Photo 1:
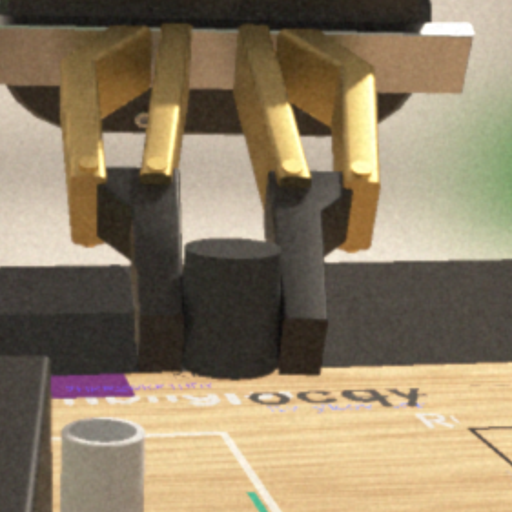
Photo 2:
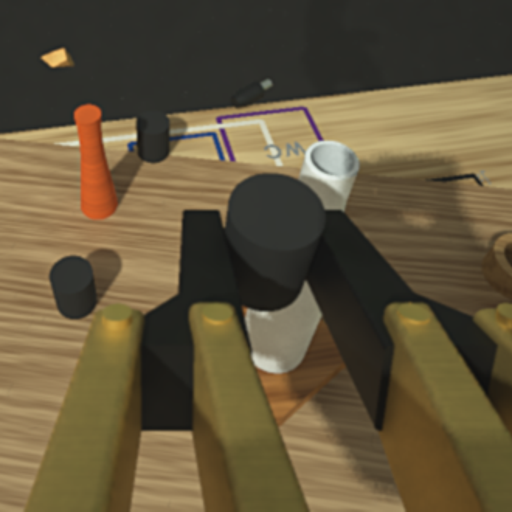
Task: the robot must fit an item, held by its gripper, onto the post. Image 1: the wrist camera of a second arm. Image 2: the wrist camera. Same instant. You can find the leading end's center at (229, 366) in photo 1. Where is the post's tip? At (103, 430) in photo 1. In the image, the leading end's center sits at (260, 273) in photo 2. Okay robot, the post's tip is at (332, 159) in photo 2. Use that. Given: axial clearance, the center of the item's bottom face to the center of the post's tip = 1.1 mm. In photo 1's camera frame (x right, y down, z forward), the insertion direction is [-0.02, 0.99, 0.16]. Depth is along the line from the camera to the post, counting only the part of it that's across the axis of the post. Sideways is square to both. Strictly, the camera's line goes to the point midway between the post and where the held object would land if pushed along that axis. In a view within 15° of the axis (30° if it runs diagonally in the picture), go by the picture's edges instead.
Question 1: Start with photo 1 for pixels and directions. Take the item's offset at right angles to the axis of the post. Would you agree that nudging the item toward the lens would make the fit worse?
No
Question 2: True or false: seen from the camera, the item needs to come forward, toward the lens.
True
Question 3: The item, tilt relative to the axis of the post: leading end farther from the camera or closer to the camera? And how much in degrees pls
0°
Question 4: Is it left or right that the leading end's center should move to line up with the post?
left
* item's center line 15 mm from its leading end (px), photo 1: (231, 293)
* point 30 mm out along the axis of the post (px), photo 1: (106, 264)
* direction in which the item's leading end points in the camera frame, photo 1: [-0.02, 0.99, 0.17]
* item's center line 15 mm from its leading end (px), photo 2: (269, 236)
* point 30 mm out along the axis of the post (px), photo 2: (359, 75)
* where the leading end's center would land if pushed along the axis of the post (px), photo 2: (260, 276)
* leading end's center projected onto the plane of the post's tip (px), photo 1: (228, 371)
